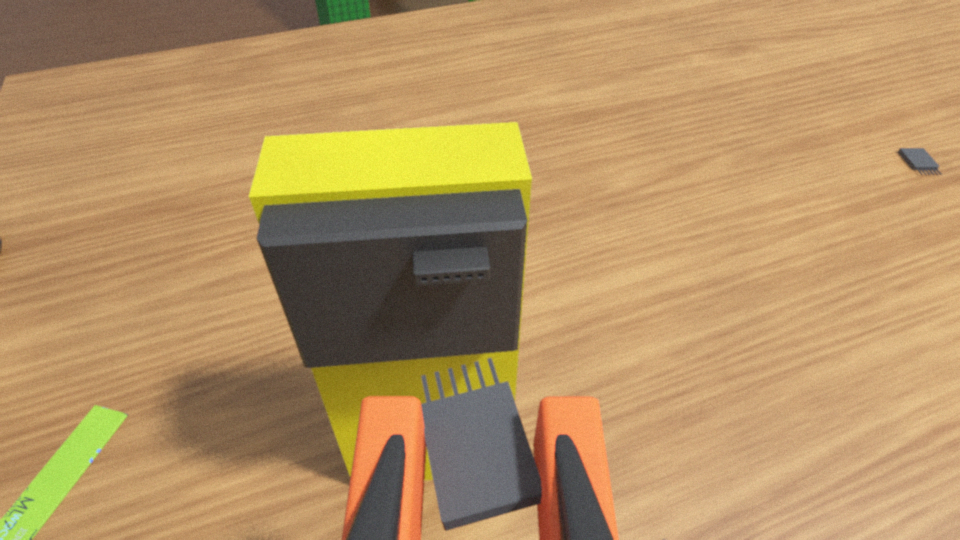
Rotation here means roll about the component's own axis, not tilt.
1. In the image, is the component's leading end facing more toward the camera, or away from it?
away
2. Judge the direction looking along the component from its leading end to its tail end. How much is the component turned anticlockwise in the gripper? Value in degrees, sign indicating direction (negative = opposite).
-6.2
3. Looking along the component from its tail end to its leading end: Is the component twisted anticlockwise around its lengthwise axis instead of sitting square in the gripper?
yes
